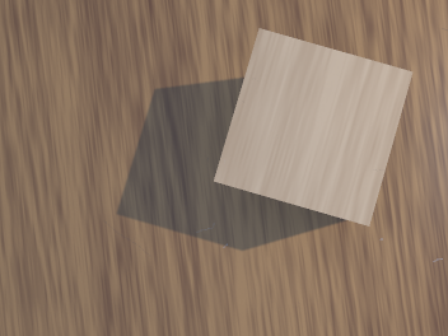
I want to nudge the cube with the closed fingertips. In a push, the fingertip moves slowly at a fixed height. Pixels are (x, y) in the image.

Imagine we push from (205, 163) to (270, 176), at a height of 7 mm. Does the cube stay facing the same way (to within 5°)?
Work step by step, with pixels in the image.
In the image, it goes mostly right.
The center of mass is at (313, 137). Projected to the push's height, it's at (313, 143).
The push's line passes below the center of mass.
Pushing right, below the center of mass, turns it counterclockwise.
Answer: No
